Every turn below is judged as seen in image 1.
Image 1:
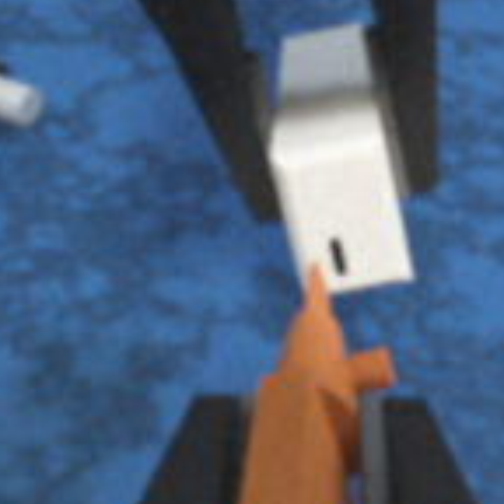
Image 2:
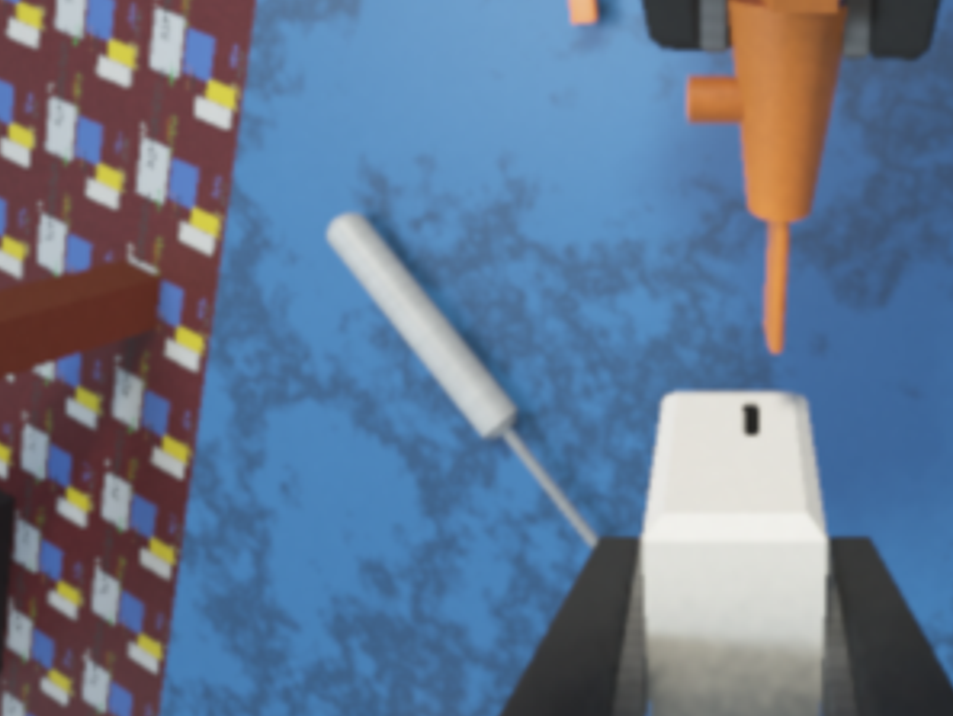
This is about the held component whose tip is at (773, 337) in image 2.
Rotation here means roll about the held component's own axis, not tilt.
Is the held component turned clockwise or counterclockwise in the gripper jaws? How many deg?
Counterclockwise, 17.7°

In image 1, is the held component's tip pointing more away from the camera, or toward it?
Away
